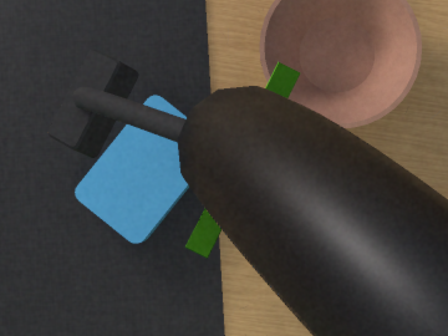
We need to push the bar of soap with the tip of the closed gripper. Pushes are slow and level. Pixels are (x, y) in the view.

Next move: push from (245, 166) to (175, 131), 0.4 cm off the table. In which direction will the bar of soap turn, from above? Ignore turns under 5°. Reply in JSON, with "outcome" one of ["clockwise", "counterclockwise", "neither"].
{"outcome": "counterclockwise"}
